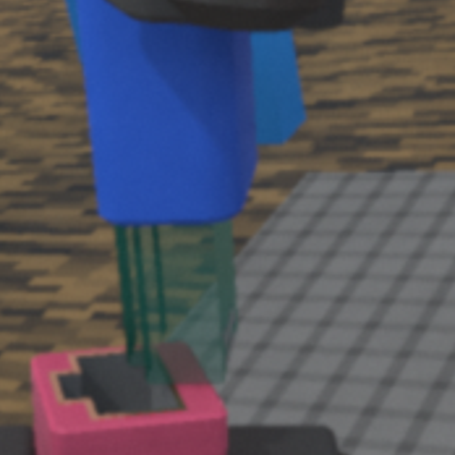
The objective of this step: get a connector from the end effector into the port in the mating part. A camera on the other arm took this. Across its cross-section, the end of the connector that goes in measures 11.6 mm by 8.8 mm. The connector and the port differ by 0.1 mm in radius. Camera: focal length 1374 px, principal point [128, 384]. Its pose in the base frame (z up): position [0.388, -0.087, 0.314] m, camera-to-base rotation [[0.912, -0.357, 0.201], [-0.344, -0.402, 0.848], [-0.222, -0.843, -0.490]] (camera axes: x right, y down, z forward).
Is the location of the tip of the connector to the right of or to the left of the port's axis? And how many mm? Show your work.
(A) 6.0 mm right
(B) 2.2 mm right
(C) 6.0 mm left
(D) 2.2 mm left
Leading end at [194, 356], port at [125, 381]
Gap along the axis ≈ 0.5 mm
Pushed straight in, it lands at [194, 361]
Its miss has a component of 69.2 px to the right
Scale that way ≈ 11.51 px/mm
Offset = 69.2 / 11.51 = 6.0 mm
=> A
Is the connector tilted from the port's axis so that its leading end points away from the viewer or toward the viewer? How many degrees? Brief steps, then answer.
If it were straight, the connector would be seen about 65° from end-on
It's seen about 65° from end-on
Its rear end leans 65 - 65 = 0°
=> 0°
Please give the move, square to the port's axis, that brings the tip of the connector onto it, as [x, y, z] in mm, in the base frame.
[-6.9, -1.6, 1.5]
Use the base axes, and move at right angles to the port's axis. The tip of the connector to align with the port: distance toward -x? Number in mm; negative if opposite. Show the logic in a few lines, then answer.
Move to the right ≈ -6.0 mm, along [0.91, -0.36, -0.20]
Move away from the viewer ≈ -4.0 mm, along [0.35, 0.93, -0.08]
x: -6.0 × 0.91 + -4.0 × 0.35 = -6.9 mm
=> 6.9
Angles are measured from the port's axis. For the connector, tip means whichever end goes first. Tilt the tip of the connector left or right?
Left
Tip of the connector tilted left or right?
Right
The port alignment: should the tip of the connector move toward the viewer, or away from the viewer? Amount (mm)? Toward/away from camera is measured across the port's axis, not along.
4.0 mm toward
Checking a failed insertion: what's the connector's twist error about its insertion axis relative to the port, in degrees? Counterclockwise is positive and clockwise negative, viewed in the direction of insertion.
-21°
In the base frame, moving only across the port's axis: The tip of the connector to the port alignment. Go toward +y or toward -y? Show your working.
Move to the right ≈ -6.0 mm, along [0.91, -0.36, -0.20]
Move away from the viewer ≈ -4.0 mm, along [0.35, 0.93, -0.08]
y: -6.0 × -0.36 + -4.0 × 0.93 = -1.6 mm
=> -y
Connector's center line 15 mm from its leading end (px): [181, 192]
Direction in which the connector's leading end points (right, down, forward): [0.09, 0.90, 0.43]
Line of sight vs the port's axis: 64°
